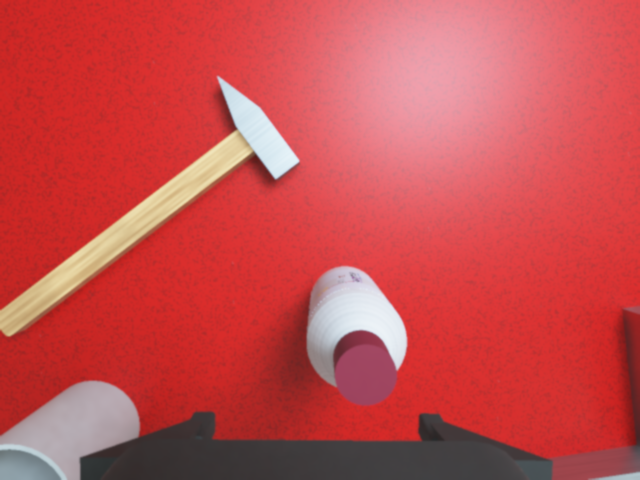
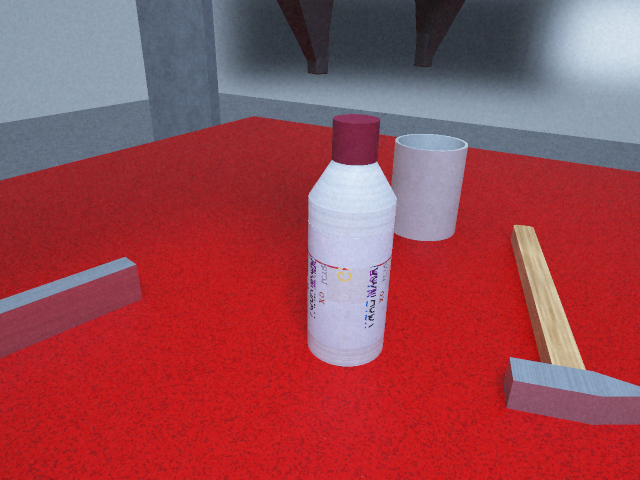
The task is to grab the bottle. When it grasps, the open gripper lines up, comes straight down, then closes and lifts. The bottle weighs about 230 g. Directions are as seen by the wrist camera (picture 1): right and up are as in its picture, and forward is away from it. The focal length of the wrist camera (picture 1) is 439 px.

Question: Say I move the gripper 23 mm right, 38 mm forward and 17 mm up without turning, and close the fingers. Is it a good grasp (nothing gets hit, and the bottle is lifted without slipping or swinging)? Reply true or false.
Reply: true

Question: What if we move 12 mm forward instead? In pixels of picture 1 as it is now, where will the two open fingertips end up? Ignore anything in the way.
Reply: (222, 410) and (411, 411)

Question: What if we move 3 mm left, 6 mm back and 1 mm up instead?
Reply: (204, 426) and (413, 427)

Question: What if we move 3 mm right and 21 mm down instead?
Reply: (222, 476) and (424, 478)

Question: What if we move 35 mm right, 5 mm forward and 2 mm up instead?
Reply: (304, 411) and (501, 412)

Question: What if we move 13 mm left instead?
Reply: (183, 422) and (385, 423)

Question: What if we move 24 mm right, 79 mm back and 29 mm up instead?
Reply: (238, 440) and (613, 442)

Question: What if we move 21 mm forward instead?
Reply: (227, 402) and (407, 403)

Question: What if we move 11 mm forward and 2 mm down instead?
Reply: (221, 415) and (412, 417)
